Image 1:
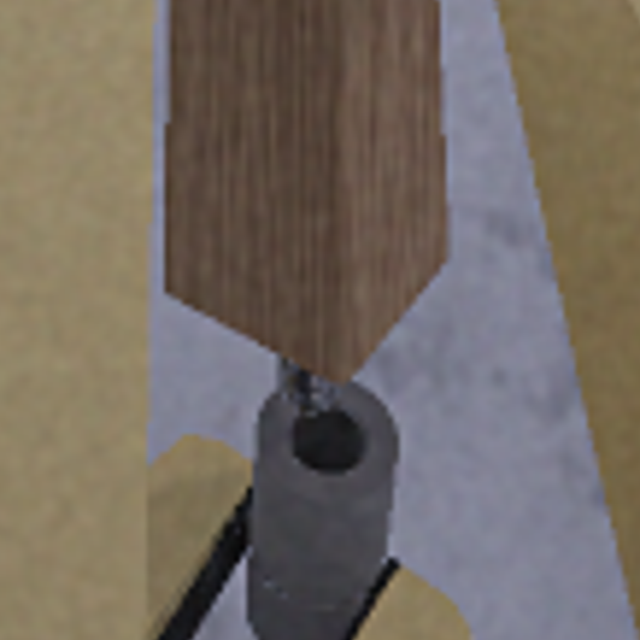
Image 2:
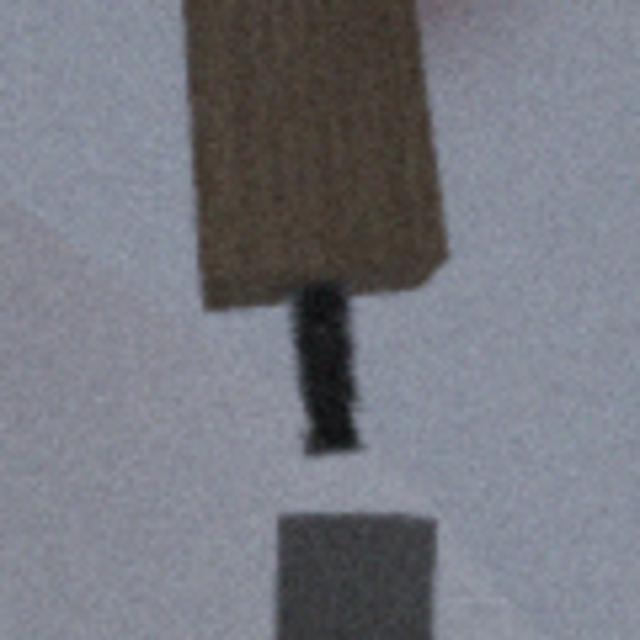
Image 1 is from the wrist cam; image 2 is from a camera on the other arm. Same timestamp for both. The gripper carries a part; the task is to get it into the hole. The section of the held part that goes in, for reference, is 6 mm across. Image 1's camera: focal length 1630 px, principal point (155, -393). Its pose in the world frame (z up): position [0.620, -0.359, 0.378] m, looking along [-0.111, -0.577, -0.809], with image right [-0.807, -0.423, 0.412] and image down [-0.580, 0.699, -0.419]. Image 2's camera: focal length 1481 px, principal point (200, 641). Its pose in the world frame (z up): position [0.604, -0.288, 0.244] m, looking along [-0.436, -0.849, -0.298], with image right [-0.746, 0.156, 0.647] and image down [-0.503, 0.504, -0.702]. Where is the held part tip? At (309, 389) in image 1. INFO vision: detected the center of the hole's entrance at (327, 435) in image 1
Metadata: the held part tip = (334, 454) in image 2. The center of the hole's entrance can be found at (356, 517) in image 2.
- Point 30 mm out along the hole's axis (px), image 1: (348, 212)
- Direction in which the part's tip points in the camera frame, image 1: [0.04, 0.94, 0.35]
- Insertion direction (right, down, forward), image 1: [-0.01, 0.89, 0.45]
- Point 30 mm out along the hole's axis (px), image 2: (365, 164)
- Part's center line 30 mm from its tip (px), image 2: (300, 102)
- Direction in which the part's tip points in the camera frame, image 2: [0.10, 0.99, 0.09]
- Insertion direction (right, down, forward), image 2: [-0.01, 0.99, 0.15]
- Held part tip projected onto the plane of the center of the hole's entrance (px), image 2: (333, 517)
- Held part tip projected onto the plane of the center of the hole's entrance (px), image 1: (306, 427)
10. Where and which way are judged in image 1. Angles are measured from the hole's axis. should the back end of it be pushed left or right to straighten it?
right
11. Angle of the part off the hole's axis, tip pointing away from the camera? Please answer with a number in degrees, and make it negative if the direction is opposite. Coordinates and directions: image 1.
-5.9
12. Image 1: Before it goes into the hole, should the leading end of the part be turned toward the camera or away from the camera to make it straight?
away
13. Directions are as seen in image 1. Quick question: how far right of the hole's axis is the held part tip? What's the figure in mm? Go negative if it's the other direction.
-2
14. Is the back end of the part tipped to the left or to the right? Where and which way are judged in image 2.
left
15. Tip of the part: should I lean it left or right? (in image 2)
Left.
